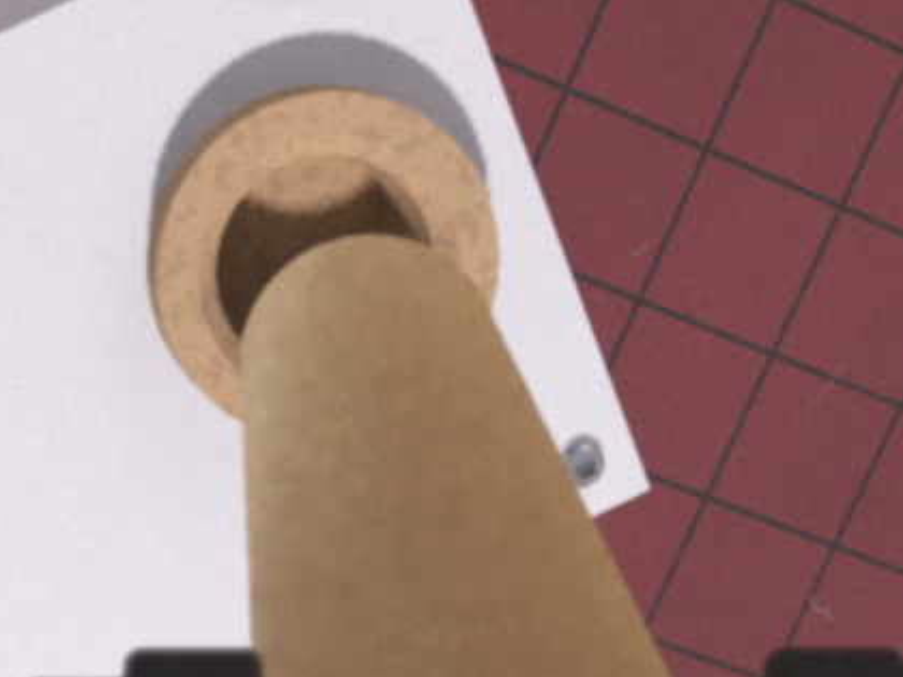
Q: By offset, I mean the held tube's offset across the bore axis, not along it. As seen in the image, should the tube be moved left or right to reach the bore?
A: Right
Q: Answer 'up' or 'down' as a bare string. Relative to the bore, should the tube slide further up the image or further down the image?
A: up
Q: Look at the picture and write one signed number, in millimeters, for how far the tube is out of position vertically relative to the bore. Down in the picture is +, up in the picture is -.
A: +0.8 mm
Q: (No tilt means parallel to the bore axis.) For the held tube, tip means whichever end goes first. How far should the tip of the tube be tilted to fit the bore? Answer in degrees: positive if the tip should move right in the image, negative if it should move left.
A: -12°
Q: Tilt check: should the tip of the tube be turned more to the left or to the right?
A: left
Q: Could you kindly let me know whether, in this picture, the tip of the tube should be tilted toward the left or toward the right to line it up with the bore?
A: The tip should be tilted toward the left.
